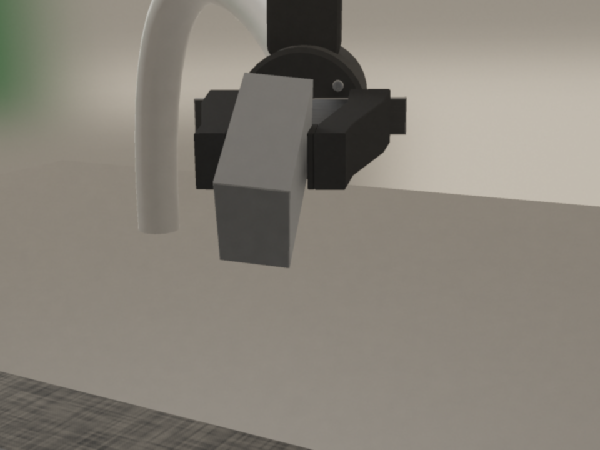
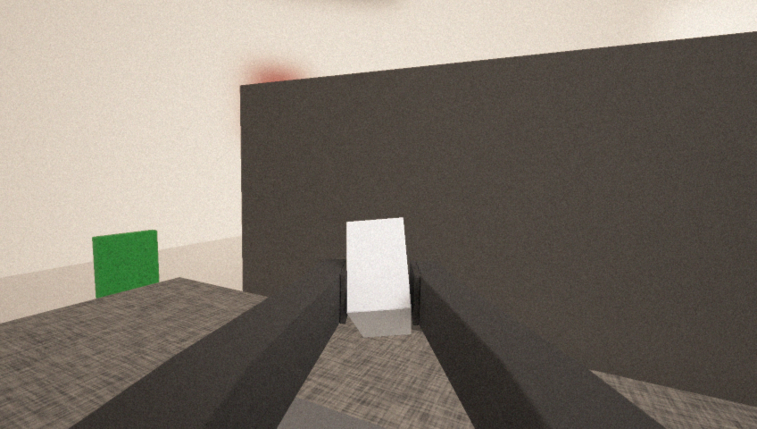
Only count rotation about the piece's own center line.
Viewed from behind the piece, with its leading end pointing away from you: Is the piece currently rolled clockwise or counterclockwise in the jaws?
counterclockwise

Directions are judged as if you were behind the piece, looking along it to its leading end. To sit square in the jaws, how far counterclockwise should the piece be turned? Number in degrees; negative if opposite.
-4

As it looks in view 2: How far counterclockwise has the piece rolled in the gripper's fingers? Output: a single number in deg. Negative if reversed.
4

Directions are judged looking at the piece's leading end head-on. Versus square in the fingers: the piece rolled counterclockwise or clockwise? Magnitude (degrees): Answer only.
clockwise, 4 deg
